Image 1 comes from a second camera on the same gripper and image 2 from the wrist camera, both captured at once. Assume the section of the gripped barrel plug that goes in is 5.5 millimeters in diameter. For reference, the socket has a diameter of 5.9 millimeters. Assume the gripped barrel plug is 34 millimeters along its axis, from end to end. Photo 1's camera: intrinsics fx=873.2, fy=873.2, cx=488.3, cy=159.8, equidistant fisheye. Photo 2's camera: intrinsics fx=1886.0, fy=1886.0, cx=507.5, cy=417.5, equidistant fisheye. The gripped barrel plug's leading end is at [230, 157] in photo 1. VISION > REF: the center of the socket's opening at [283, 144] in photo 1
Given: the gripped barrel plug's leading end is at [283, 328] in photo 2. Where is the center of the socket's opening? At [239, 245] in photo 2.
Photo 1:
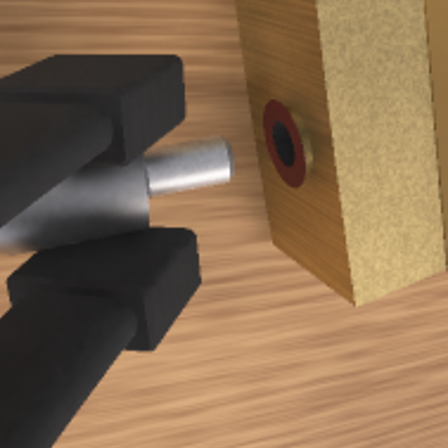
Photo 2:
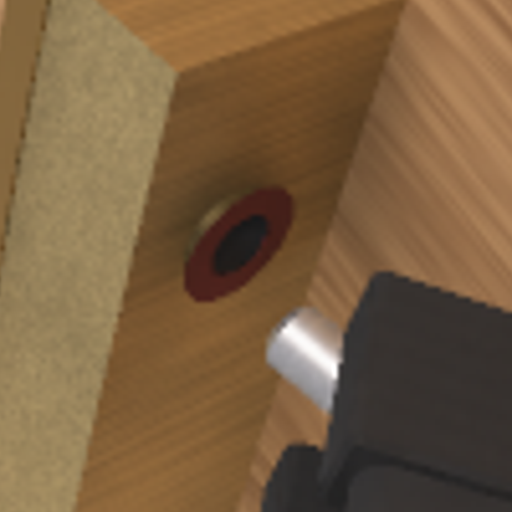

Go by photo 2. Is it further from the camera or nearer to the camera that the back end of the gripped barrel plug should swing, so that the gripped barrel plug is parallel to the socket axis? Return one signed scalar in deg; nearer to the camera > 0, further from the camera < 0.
+8.3
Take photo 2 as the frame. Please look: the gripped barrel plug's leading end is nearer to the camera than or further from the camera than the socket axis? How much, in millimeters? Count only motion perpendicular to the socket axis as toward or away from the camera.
0.6 mm nearer
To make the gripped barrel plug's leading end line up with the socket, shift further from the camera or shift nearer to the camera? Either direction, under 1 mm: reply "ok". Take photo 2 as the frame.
ok
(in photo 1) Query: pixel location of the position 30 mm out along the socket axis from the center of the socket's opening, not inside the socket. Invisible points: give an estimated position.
[47, 218]
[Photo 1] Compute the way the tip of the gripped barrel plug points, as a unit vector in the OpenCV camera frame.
[0.85, -0.17, 0.49]
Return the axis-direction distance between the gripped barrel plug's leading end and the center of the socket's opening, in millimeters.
7.9
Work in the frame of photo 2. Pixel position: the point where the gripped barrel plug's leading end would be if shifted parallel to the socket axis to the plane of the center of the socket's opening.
[216, 265]
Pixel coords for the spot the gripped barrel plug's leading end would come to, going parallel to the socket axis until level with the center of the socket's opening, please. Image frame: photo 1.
[290, 139]
